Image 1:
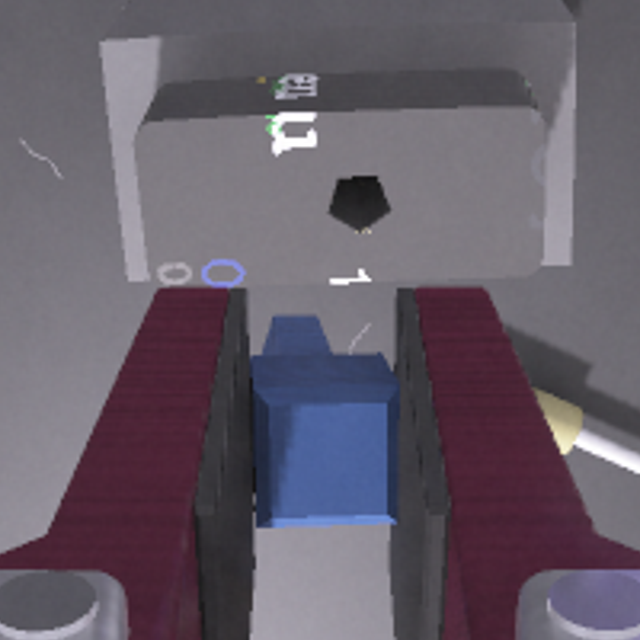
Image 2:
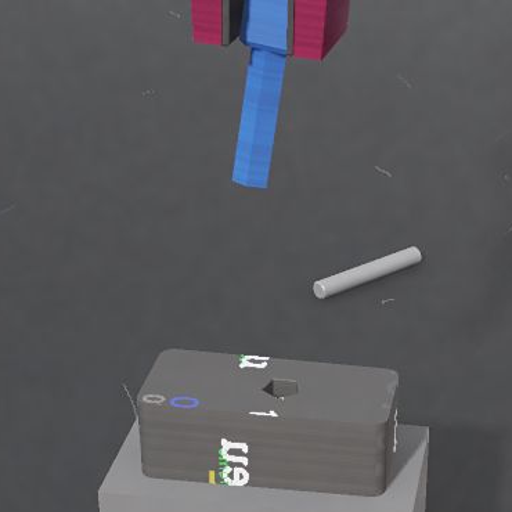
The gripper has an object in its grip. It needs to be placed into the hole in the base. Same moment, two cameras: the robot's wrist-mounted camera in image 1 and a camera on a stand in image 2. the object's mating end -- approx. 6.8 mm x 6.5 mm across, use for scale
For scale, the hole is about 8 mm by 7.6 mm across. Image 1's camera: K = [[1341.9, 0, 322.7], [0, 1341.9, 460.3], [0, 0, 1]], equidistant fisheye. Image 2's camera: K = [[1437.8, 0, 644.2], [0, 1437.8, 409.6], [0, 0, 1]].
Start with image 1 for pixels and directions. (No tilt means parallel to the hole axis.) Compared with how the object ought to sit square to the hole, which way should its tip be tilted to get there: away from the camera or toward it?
Toward it
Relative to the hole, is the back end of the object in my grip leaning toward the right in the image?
Yes
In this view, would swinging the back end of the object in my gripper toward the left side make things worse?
No
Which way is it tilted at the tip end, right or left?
left
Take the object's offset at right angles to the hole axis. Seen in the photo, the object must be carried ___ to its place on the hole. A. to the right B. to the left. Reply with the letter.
A
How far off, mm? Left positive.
6.4 mm
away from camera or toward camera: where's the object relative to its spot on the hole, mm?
toward camera, 2.1 mm
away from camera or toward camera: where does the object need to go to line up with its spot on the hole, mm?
away from camera, 2.1 mm
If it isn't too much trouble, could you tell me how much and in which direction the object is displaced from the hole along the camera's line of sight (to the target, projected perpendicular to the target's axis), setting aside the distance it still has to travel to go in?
2.1 mm toward the camera
